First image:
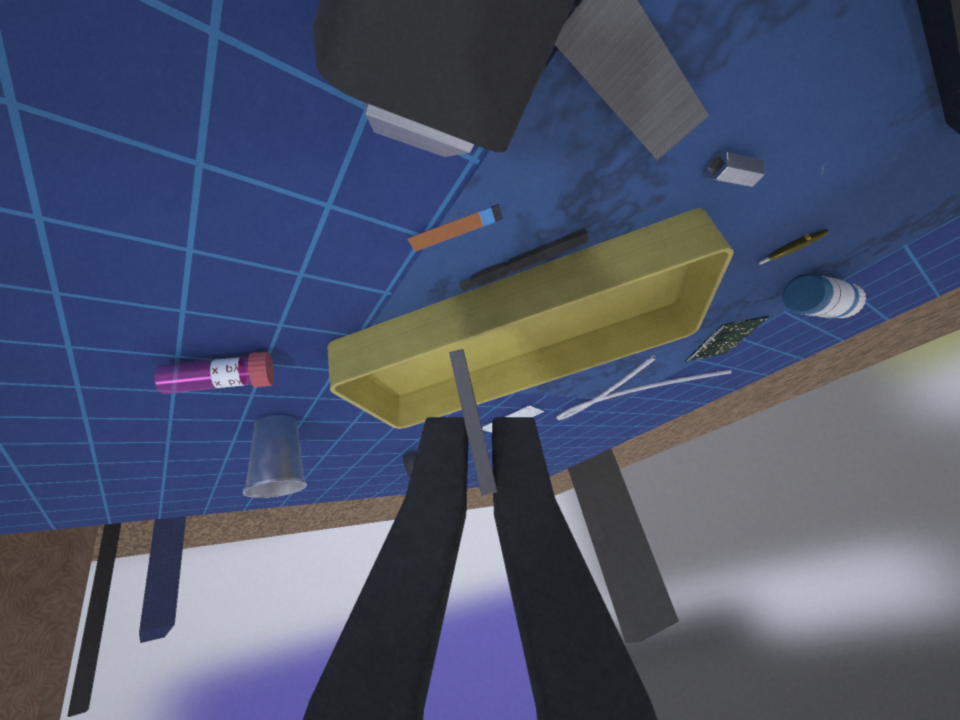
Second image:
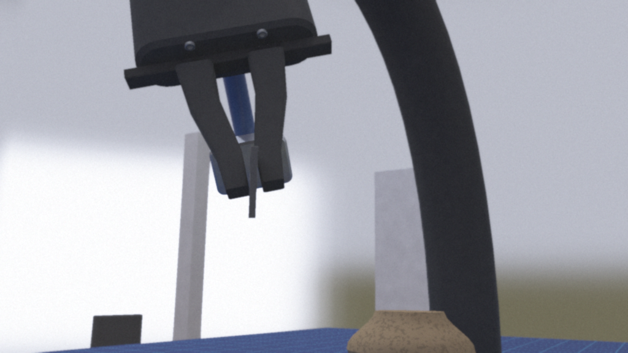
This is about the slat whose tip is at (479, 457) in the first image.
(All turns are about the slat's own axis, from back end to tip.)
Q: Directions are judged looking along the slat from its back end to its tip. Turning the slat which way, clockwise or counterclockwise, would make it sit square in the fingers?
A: clockwise
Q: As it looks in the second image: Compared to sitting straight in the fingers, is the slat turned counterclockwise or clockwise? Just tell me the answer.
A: clockwise
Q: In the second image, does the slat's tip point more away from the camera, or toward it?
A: toward
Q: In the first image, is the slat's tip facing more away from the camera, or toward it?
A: away
